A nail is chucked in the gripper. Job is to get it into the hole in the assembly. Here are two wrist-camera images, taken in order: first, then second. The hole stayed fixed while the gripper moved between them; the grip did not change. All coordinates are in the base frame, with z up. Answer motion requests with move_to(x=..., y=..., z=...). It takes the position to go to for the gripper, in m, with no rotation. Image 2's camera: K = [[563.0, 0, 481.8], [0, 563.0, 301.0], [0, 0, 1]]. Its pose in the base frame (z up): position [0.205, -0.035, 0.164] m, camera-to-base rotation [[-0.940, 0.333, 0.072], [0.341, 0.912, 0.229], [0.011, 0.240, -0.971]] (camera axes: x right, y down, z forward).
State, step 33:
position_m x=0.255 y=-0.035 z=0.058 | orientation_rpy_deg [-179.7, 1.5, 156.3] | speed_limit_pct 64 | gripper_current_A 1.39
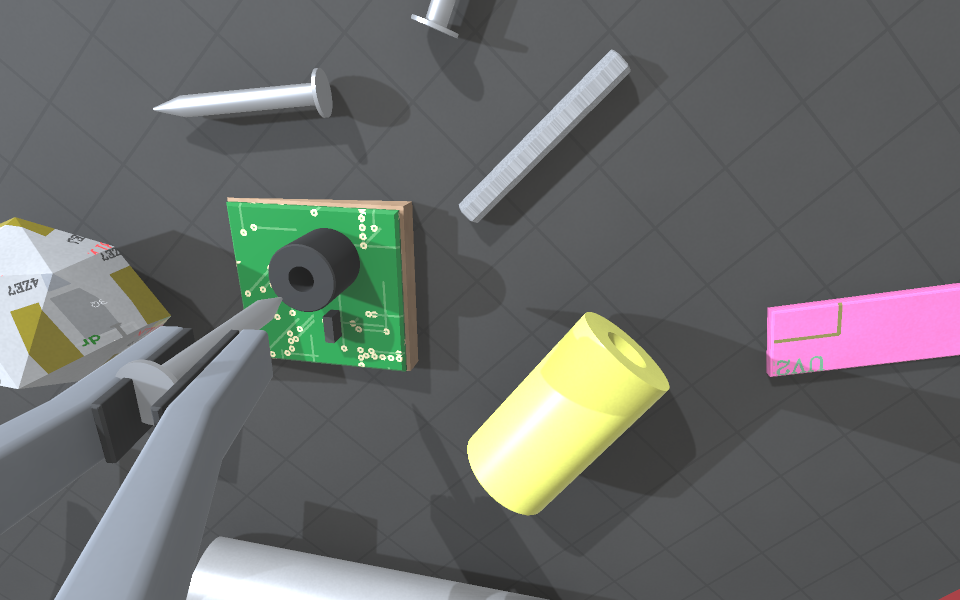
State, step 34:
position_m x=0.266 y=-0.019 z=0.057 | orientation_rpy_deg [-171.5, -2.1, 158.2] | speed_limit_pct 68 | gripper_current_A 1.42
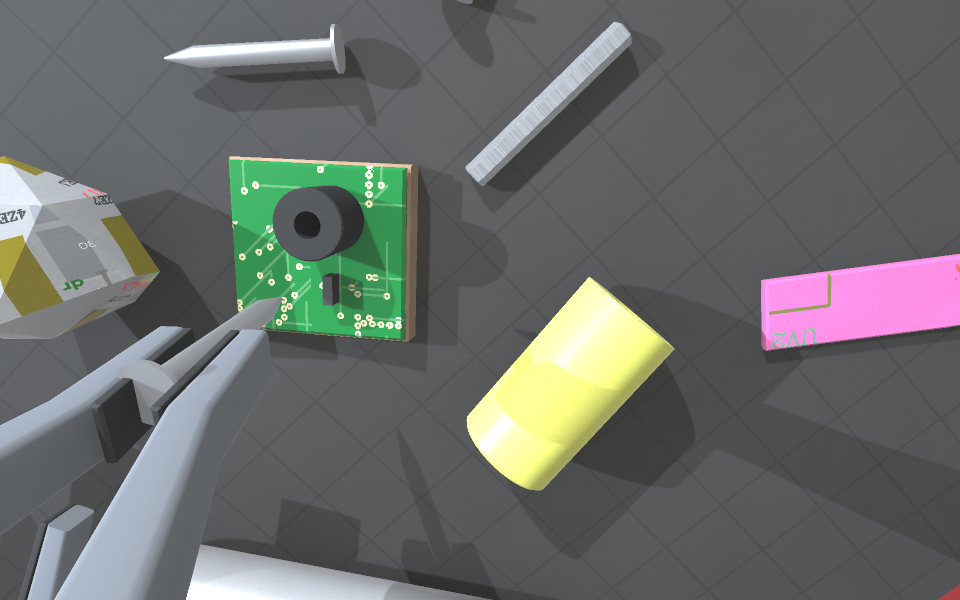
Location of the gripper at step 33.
x=0.255 y=-0.035 z=0.058
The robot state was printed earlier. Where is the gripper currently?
x=0.266 y=-0.019 z=0.057
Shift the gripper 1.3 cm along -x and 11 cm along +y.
move_to(x=0.253, y=0.091, z=0.057)
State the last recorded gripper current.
1.42 A
